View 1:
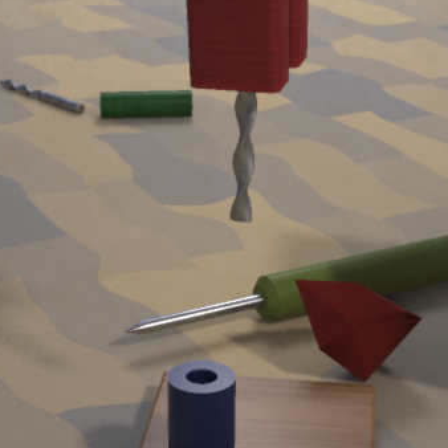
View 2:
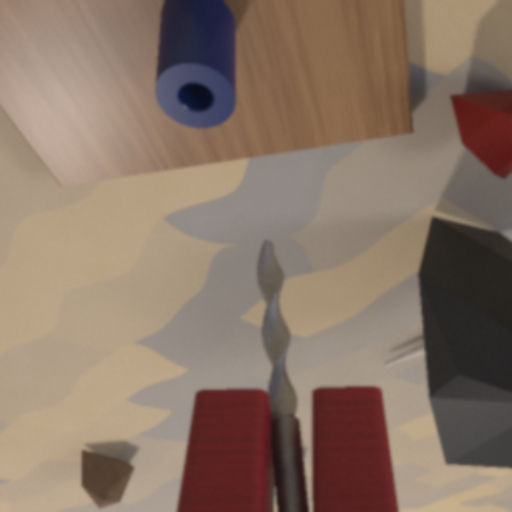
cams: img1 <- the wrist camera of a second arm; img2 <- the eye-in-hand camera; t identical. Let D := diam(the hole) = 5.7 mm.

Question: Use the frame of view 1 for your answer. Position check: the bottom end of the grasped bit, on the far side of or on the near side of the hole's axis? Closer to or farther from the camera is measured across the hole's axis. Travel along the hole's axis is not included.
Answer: Far side
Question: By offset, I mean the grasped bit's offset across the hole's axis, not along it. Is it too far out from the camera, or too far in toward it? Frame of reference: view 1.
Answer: Too far out from the camera, 9 mm.
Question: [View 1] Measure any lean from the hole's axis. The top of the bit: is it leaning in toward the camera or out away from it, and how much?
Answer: Out away from the camera, 3 degrees
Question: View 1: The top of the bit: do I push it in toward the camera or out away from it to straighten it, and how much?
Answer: In toward the camera, 3 degrees
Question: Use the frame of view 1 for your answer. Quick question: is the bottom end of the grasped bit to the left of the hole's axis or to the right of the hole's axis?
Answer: Right
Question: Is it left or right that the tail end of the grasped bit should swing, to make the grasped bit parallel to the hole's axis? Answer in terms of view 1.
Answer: Left
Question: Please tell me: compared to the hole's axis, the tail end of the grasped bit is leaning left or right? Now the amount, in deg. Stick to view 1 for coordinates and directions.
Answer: 2 degrees right
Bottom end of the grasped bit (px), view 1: [240, 220]
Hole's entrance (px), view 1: [201, 376]
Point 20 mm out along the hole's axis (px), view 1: [201, 281]
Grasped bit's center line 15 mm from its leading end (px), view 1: [244, 144]
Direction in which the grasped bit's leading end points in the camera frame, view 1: [-0.02, 0.94, 0.35]
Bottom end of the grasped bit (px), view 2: [267, 248]
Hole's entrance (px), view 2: [196, 97]
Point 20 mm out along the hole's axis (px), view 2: [193, 188]
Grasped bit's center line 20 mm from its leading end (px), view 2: [278, 359]
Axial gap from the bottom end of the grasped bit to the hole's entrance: 29 mm
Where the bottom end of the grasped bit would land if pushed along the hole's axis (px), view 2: [264, 117]
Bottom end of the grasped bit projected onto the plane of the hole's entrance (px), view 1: [238, 354]
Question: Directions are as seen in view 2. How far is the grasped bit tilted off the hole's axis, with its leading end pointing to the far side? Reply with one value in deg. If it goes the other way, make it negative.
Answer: 0
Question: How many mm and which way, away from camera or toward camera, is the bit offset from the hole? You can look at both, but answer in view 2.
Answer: 3 mm away from the camera.
